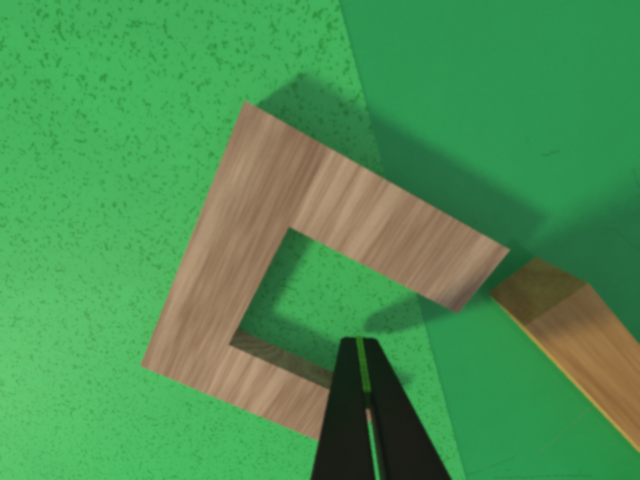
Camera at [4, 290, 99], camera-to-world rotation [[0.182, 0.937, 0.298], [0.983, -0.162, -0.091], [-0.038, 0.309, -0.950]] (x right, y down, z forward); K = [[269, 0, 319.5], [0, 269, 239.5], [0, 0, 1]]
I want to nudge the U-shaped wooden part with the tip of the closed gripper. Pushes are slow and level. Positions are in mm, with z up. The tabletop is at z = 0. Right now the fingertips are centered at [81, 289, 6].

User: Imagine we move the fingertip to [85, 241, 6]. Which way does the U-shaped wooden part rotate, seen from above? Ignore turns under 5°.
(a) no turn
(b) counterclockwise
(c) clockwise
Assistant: c

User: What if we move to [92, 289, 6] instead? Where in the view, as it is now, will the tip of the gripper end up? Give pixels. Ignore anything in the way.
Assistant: [362, 366]

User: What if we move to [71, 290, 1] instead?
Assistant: [357, 317]

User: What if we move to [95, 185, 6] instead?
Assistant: [141, 397]
